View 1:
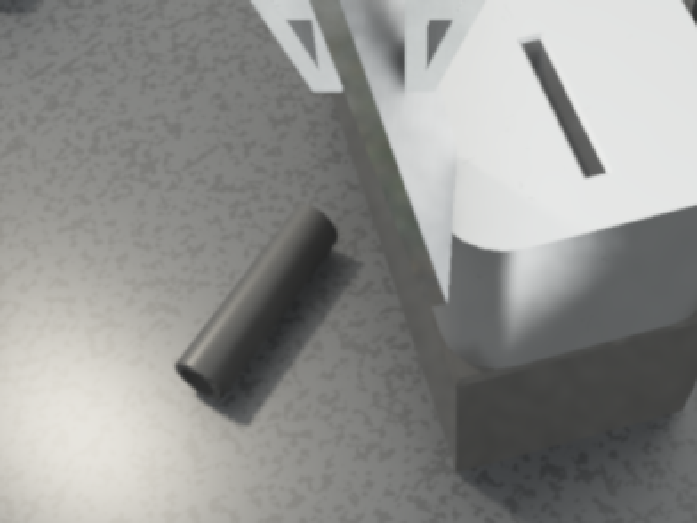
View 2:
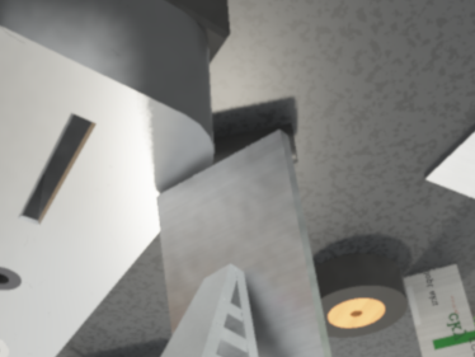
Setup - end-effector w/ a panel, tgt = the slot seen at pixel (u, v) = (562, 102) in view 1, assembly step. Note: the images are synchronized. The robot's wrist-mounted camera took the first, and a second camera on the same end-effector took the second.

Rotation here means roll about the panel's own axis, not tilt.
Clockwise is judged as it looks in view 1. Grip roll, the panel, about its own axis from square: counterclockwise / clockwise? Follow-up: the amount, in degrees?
4.1° clockwise
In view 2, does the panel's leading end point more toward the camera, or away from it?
away
